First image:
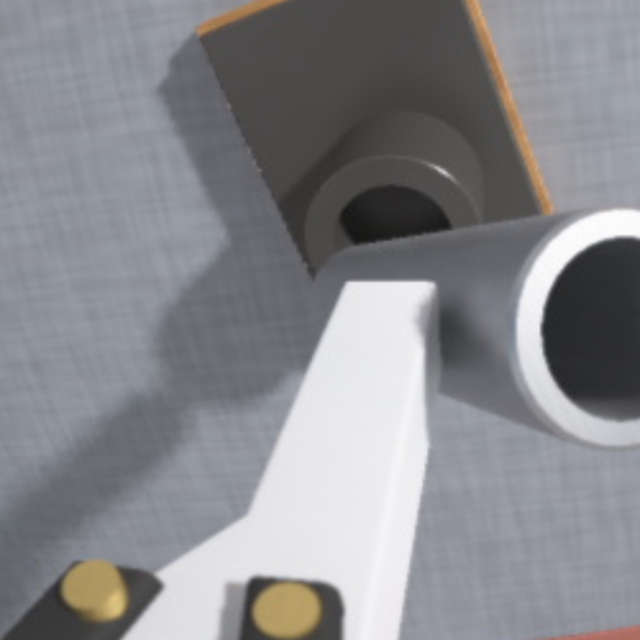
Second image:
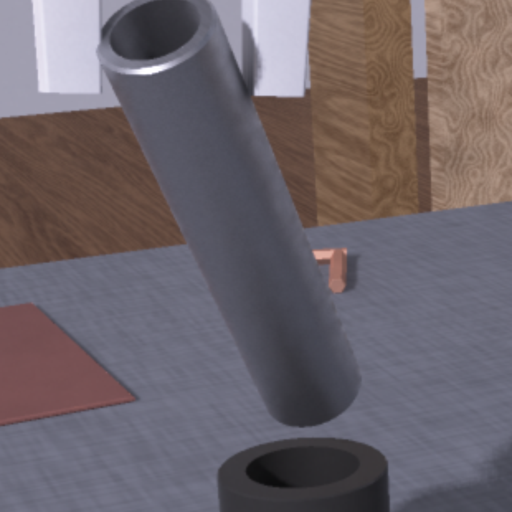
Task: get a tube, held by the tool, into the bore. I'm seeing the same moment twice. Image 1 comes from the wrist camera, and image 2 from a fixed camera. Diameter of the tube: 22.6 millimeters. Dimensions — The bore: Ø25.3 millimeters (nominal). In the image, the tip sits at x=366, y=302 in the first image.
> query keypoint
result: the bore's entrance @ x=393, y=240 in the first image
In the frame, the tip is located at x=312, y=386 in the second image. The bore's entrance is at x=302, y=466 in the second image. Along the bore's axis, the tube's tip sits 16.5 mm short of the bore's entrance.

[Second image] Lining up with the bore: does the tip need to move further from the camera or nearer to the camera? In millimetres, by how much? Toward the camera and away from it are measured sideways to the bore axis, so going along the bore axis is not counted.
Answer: nearer, 6.1 mm
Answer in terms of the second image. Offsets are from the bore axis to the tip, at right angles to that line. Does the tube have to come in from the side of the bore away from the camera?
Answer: Yes
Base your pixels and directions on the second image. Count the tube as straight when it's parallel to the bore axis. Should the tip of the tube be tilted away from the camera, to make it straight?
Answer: No
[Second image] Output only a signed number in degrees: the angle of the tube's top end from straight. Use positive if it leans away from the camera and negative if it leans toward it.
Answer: -32
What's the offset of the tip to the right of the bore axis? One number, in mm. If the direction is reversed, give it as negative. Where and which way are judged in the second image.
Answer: 3.1
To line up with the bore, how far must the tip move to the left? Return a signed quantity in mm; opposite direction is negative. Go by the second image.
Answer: 3.1
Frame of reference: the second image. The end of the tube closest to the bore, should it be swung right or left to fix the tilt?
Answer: It should be swung left.
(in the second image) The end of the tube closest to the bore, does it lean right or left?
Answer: It leans right.
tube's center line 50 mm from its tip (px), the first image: x=442, y=310
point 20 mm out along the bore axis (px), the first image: x=385, y=287
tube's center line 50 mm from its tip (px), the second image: x=246, y=236
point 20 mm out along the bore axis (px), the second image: x=297, y=381
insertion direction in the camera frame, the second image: [0.02, 0.97, 0.26]
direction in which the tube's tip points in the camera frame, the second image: [0.18, 0.66, 0.73]
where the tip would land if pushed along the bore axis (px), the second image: x=316, y=455
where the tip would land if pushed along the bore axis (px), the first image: x=374, y=263
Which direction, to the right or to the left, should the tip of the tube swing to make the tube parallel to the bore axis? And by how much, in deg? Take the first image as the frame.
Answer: right, 13°
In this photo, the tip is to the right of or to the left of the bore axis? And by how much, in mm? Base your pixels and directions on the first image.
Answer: left, 3.0 mm
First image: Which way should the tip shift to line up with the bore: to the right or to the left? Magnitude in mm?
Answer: right, 3.0 mm
